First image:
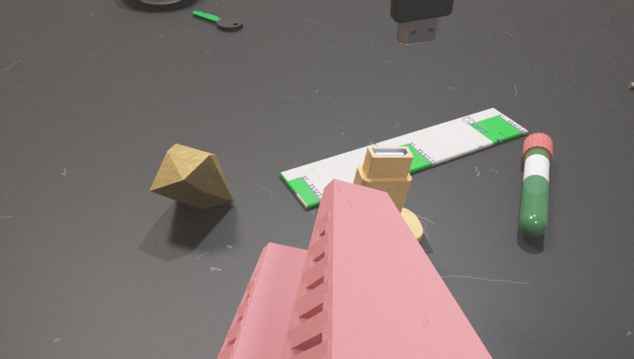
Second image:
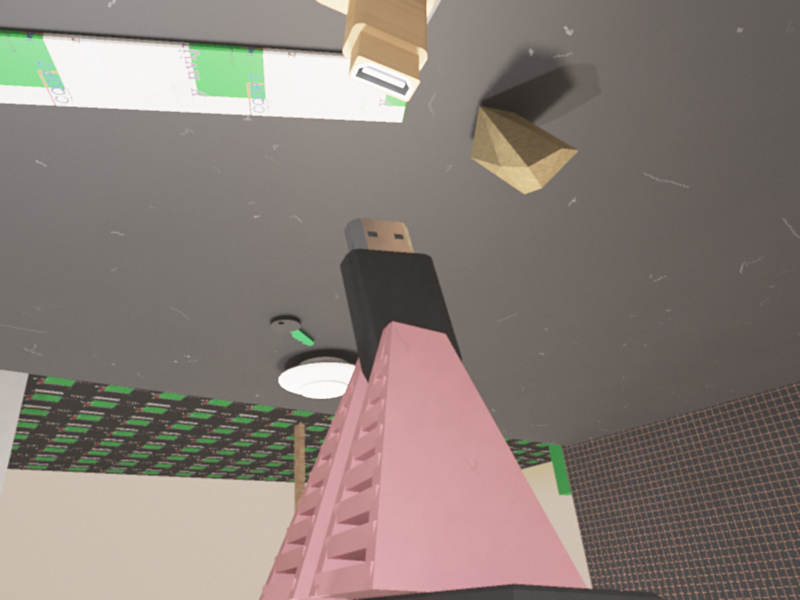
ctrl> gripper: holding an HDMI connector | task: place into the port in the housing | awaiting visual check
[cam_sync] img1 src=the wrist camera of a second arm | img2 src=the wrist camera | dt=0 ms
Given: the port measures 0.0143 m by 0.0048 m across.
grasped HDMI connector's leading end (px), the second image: (377, 225)
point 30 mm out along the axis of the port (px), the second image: (379, 168)
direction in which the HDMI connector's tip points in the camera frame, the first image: [0.05, 0.72, 0.69]
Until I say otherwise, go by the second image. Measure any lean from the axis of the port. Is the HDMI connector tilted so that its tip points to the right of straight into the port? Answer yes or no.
no
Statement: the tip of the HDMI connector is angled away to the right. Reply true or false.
false
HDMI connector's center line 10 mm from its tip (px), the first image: (421, 11)
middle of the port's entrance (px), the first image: (390, 151)
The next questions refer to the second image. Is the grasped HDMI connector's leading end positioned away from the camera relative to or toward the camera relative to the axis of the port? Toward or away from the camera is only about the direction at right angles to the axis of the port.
away
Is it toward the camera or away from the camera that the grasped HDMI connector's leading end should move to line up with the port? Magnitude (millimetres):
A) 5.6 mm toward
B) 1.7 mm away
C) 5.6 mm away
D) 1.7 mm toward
D
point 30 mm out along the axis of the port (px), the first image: (410, 81)
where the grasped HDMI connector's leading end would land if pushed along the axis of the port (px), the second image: (384, 85)
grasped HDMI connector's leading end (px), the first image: (418, 39)
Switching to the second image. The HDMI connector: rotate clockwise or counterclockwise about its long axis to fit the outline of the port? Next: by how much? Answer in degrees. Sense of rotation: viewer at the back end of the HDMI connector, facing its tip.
0 degrees
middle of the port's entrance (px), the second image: (383, 79)
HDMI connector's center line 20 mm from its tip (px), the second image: (398, 305)
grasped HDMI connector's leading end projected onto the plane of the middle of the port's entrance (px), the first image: (387, 149)
